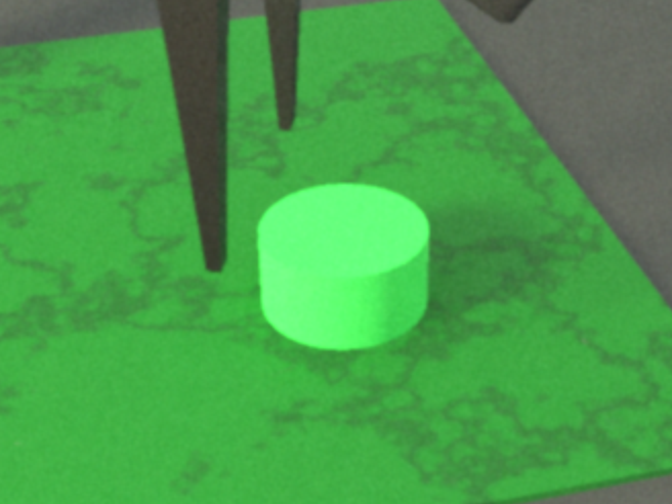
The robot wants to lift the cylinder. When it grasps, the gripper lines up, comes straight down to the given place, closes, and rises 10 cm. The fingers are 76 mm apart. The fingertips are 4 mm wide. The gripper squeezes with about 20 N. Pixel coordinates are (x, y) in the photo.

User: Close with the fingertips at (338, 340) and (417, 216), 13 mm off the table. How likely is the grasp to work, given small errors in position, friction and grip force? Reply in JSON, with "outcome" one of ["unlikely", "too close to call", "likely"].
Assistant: {"outcome": "too close to call"}
